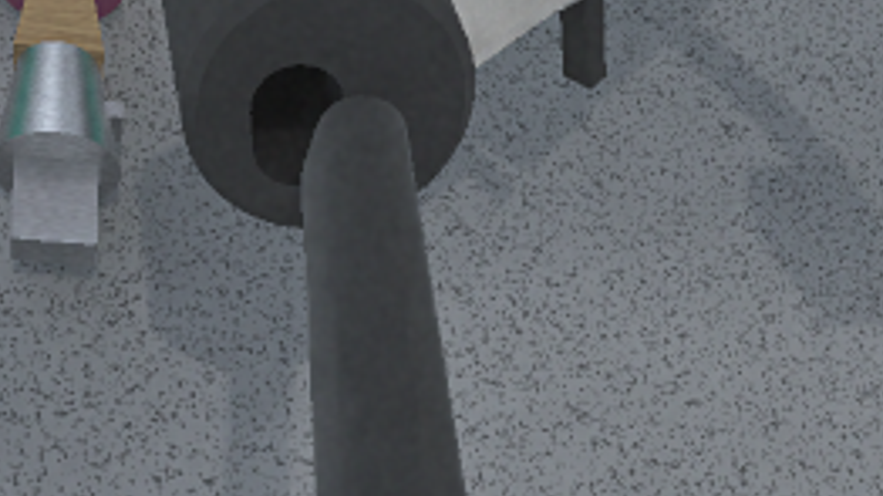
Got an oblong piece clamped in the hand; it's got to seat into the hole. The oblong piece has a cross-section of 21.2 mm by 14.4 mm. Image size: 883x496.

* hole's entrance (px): [298, 127]
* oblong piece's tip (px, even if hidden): [353, 156]
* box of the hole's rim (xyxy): [250, 64, 345, 185]
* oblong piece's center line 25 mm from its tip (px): [362, 239]
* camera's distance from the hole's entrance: 23.8 cm
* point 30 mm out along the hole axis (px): [328, 242]
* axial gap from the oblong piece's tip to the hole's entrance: 9.2 mm
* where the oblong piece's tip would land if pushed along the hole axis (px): [343, 123]
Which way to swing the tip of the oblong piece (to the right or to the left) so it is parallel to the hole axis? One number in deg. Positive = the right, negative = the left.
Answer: -5
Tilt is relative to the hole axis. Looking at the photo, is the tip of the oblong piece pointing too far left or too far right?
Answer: It's pointing too far right.
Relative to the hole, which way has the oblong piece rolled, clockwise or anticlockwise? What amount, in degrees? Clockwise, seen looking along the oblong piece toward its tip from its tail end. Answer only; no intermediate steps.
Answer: 20° clockwise
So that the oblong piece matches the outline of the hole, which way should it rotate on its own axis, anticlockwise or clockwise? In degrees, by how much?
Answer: 20° anticlockwise
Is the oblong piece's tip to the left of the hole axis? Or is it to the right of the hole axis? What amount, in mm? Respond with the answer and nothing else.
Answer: 7.1 mm right
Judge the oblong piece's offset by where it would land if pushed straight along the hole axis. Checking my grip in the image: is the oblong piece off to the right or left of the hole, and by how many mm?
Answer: Right, 7.1 mm
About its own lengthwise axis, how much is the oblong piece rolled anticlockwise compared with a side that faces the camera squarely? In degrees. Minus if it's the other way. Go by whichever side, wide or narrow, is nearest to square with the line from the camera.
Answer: -24
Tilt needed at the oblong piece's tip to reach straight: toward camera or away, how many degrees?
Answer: Toward, 8°
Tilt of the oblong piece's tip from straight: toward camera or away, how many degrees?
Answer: Away, 8°
